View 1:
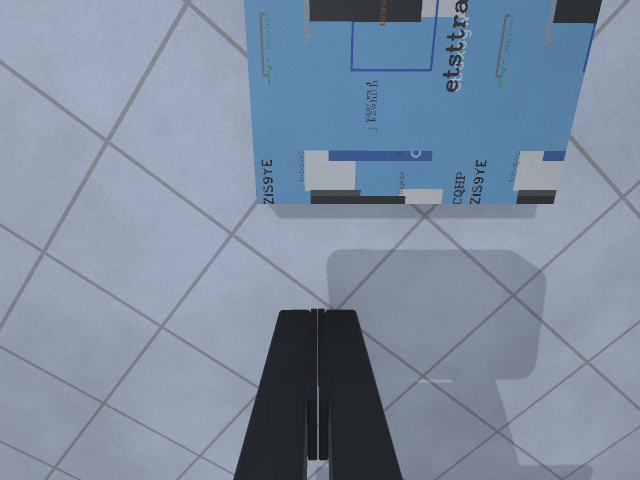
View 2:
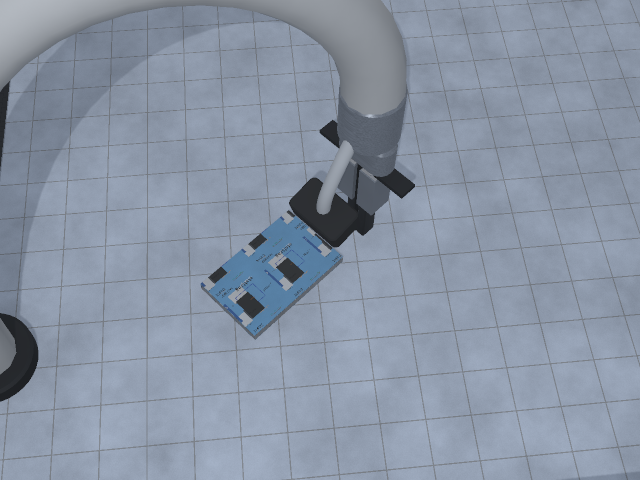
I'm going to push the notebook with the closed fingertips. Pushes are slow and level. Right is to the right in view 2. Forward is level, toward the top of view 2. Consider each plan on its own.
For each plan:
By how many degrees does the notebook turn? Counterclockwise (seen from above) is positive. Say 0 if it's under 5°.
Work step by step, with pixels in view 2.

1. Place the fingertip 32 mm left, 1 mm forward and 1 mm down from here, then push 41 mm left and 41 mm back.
Center of mass: [272, 272]
Path: [330, 223] to [292, 256]
Looking along the push, its line passes 1 mm left of the center of mass.
That leaves almost no lever to turn it.
Answer: 0

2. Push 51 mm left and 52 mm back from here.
Center of mass: [272, 272]
Path: [359, 224] to [312, 266]
Looking along the push, its line passes 24 mm left of the center of mass.
Pushing on the left turns it clockwise.
Answer: -6

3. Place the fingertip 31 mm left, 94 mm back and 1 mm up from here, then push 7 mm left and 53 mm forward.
Center of mass: [272, 272]
Path: [332, 302] to [325, 256]
Looking along the push, its line passes 57 mm right of the center of mass.
Pushing on the right turns it counterclockwise.
Answer: 20

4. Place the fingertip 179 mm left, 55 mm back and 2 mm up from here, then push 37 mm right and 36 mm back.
Center of mass: [272, 272]
Path: [191, 267] to [224, 298]
Looking along the push, its line passes 57 mm right of the center of mass.
Pushing on the right turns it counterclockwise.
Answer: 23

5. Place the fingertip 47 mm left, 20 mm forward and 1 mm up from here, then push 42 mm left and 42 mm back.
Center of mass: [272, 272]
Path: [316, 208] to [277, 241]
Looking along the push, its line passes 23 mm right of the center of mass.
Pushing on the right turns it counterclockwise.
Answer: 6

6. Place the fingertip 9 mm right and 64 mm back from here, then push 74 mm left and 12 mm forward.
Center of mass: [272, 272]
Path: [369, 277] to [299, 266]
Looking along the push, its line passes 11 mm right of the center of mass.
Pushing on the right turns it counterclockwise.
Answer: 18
